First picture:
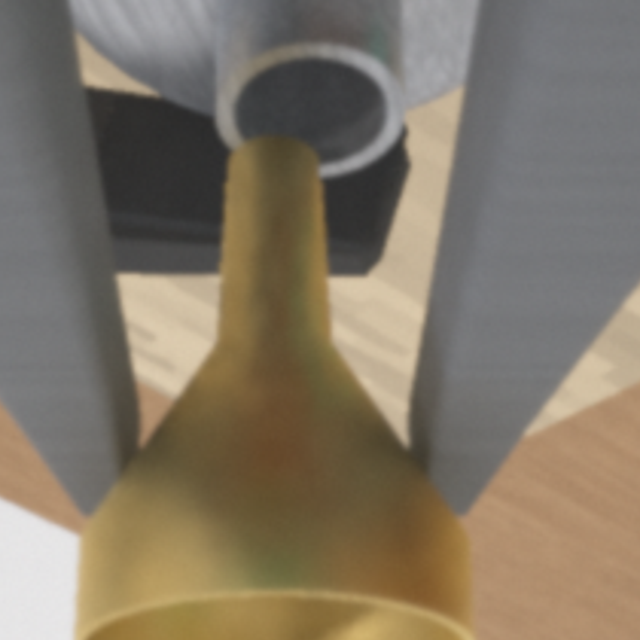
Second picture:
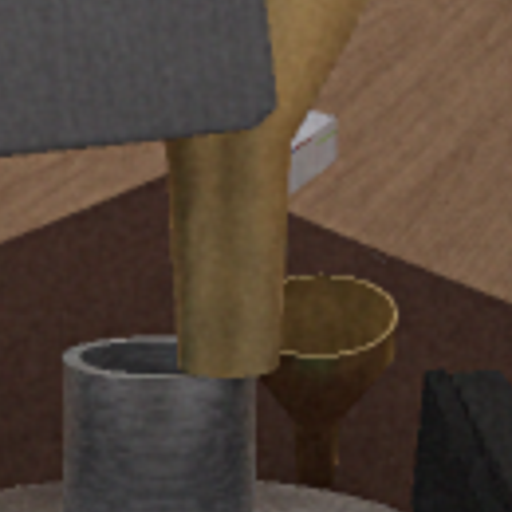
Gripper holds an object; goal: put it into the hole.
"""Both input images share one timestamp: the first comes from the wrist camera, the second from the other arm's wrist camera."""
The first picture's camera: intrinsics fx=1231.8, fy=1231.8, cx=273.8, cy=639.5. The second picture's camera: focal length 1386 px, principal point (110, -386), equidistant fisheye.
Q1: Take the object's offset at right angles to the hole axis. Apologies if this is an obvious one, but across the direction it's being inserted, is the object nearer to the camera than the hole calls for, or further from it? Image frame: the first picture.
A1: further
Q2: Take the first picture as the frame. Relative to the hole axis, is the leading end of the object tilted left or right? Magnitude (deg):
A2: 0°
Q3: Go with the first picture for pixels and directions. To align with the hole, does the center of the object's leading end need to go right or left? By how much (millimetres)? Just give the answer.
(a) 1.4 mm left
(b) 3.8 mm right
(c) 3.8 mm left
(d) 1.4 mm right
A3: b
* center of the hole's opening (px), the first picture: (310, 115)
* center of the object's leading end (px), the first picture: (274, 166)
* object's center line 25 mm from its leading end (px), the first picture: (274, 374)
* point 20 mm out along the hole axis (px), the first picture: (312, 287)
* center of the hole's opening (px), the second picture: (159, 356)
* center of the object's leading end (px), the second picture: (228, 366)
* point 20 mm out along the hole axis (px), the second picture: (159, 163)
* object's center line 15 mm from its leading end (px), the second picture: (228, 216)
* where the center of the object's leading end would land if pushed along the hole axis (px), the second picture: (228, 367)
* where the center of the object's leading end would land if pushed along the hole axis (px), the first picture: (274, 164)
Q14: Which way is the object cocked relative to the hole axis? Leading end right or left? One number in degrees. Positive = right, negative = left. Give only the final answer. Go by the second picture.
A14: 0
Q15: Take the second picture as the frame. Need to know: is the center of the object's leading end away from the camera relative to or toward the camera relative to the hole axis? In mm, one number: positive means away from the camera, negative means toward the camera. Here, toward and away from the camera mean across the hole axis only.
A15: -5.1
